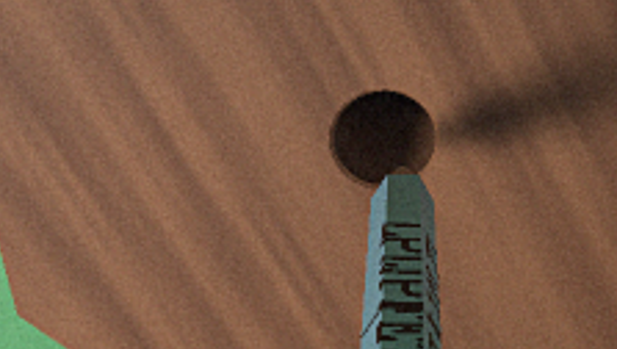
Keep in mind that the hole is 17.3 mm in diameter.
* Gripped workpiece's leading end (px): [402, 167]
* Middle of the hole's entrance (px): [384, 140]
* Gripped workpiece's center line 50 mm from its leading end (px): [401, 304]
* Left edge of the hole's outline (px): [333, 139]
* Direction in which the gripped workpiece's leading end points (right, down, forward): [0.01, -0.37, 0.93]
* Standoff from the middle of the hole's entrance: 9 mm
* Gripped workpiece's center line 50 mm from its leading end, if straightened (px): [403, 330]
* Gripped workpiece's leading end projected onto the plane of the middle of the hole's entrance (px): [402, 144]
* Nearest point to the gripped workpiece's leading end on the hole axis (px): [383, 162]
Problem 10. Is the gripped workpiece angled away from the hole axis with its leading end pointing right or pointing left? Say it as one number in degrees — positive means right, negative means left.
0.4
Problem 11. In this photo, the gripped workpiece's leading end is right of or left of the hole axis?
Right
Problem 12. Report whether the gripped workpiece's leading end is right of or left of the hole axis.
Right
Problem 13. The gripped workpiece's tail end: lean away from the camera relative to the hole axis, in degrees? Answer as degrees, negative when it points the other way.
-4.3
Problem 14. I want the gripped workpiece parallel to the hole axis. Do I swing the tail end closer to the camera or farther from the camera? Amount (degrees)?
Farther, 4.3°
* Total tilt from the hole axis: 4.3°
